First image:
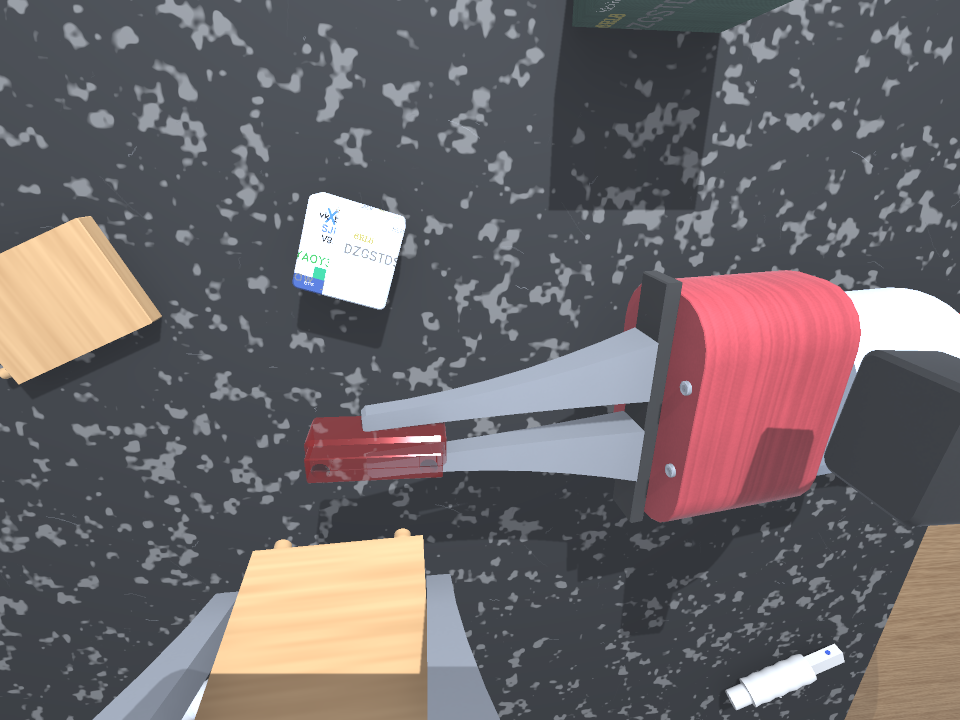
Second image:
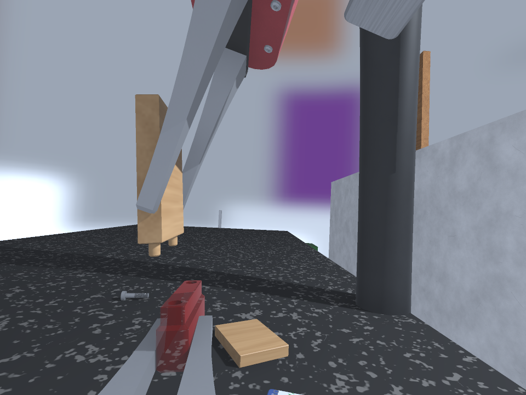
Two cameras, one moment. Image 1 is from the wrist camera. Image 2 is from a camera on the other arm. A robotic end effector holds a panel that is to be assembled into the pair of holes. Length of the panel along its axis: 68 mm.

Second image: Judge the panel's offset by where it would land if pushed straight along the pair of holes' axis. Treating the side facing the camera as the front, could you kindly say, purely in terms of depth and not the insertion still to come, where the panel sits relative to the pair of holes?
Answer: Behind it
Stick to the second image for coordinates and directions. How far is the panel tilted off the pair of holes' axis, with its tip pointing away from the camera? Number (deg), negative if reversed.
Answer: 1
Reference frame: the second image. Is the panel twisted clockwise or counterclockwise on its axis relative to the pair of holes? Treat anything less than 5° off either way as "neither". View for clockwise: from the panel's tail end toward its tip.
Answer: neither
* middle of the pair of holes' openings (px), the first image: [375, 469]
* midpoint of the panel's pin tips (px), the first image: [343, 538]
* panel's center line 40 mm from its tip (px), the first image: [325, 674]
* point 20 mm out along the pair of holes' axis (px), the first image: [369, 512]
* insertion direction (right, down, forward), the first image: [-0.11, -0.41, 0.91]
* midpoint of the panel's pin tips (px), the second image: [165, 250]
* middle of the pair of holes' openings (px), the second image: [184, 291]
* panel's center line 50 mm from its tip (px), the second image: [162, 147]
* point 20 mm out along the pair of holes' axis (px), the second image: [184, 246]
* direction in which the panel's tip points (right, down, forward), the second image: [0.03, 1.00, -0.03]
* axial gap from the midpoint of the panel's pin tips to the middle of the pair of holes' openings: 18 mm
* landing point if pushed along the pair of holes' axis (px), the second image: [165, 287]
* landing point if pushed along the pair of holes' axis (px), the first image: [351, 498]
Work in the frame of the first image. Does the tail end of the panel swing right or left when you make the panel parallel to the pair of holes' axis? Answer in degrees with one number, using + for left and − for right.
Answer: 2
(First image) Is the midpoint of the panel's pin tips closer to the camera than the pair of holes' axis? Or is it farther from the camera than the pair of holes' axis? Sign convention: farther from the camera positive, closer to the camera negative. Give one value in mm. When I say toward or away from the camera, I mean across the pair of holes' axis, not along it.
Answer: 12
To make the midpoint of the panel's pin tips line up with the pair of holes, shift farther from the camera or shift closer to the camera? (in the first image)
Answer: closer
